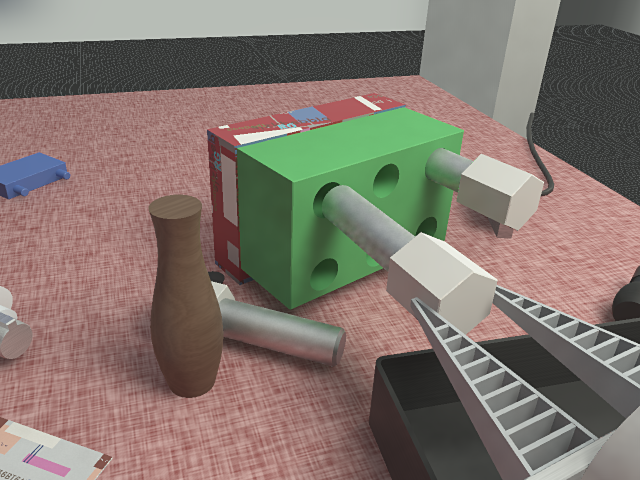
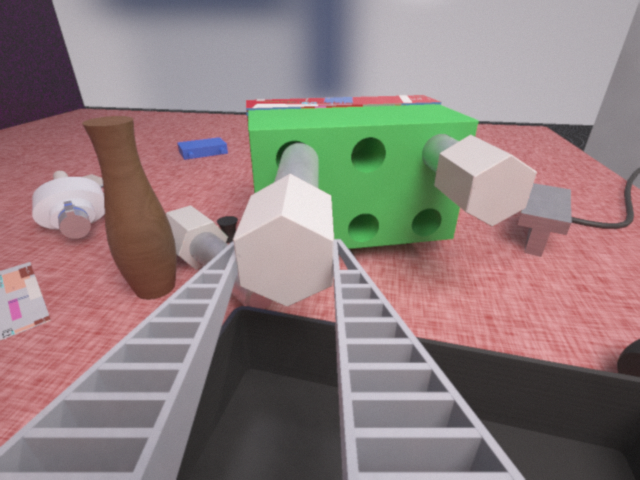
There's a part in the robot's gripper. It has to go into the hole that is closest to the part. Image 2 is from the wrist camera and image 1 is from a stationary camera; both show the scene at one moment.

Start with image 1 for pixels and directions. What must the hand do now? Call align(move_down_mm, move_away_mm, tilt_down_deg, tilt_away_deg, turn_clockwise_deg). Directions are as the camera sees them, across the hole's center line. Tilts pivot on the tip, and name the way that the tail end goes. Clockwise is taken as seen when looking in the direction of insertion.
align(2.0, -2.5, -6, 8, 0)
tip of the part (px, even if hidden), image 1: x=336, y=201
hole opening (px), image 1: x=328, y=200
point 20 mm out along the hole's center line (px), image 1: x=350, y=213
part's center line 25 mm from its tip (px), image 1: x=359, y=219
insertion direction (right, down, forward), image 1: [-0.63, -0.42, 0.66]
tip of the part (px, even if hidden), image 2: x=300, y=160
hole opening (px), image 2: x=294, y=159
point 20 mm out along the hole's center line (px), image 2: x=298, y=169
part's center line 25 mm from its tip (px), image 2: x=298, y=174
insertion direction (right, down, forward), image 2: [-0.17, -0.50, 0.85]
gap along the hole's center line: 4.2 mm
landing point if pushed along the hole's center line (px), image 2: x=299, y=158
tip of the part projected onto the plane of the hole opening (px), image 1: x=332, y=198

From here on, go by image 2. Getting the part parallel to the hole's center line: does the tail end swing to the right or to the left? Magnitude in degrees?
9 deg right

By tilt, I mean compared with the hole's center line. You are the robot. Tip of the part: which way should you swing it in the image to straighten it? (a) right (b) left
b
